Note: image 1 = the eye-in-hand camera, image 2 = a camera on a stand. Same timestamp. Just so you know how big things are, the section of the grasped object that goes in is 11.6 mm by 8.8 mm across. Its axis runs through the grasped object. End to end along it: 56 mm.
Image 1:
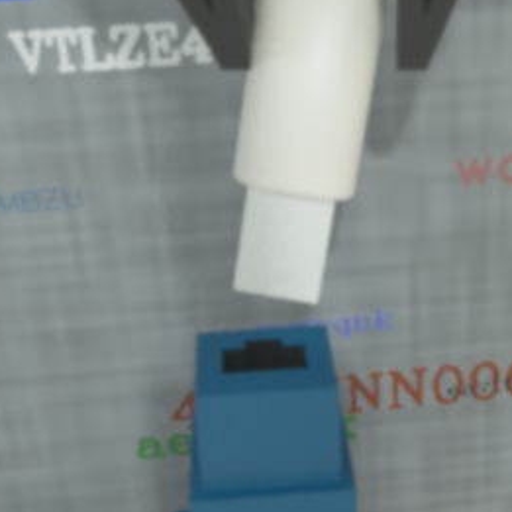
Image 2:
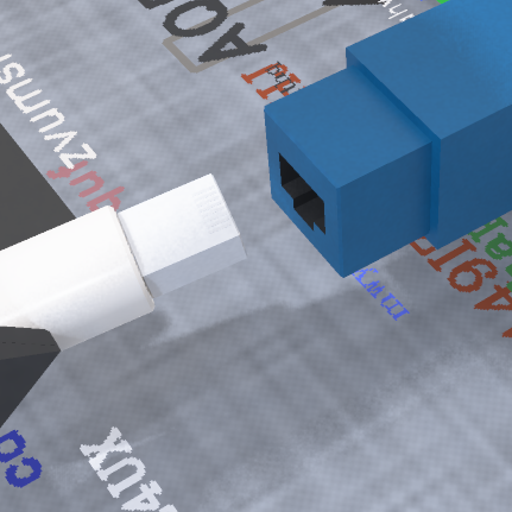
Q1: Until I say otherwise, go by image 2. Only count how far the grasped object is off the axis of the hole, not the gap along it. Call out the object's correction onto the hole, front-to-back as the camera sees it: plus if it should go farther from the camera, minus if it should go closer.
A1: -1.5 mm
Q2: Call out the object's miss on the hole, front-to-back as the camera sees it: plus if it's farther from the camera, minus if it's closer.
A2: +1.5 mm
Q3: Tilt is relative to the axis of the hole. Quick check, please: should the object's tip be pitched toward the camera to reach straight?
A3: No
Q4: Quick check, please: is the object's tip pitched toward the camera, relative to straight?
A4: Yes
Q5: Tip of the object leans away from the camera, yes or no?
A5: No
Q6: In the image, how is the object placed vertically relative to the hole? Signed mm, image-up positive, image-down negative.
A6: +1.8 mm
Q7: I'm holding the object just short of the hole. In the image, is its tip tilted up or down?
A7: Down
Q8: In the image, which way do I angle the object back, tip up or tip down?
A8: Tip up
